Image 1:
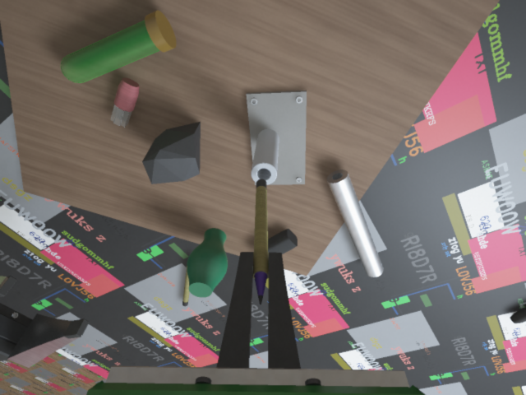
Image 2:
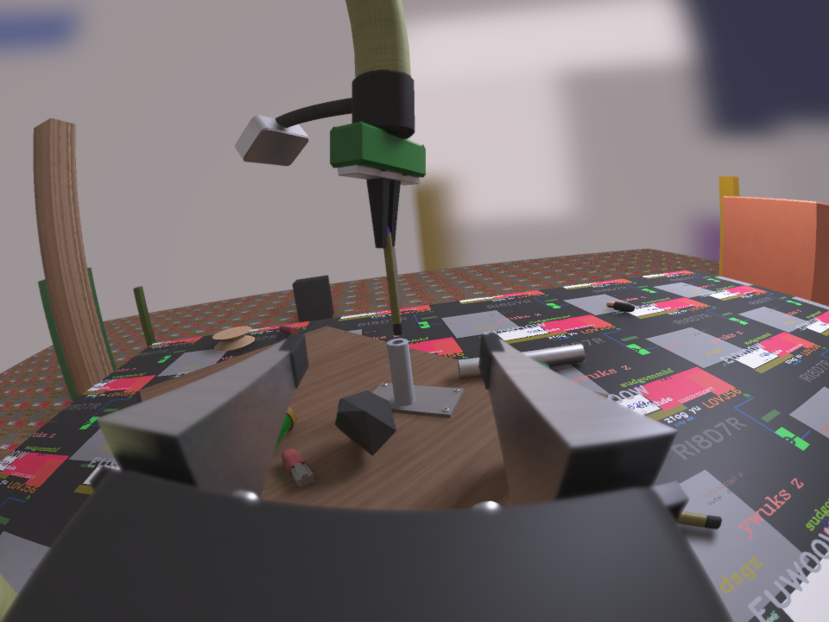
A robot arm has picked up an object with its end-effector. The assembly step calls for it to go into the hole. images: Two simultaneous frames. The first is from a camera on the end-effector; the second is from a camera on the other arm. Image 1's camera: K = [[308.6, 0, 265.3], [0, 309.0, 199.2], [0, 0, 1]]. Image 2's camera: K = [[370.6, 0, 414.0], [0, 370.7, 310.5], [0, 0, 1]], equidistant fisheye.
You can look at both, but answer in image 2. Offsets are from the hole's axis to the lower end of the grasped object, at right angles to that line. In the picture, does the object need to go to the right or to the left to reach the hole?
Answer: It needs to go to the left.
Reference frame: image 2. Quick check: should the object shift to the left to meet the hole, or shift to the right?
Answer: It should shift to the left.
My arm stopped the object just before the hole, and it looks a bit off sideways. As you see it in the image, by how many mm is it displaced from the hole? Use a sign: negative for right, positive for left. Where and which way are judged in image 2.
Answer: -1.5 mm
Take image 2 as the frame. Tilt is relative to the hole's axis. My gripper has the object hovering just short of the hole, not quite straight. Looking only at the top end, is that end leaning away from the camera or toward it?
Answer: Away from the camera.
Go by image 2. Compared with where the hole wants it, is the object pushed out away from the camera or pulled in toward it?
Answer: Pulled in
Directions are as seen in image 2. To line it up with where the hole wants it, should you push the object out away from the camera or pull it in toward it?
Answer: Push out
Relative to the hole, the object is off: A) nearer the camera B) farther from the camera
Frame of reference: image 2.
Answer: A
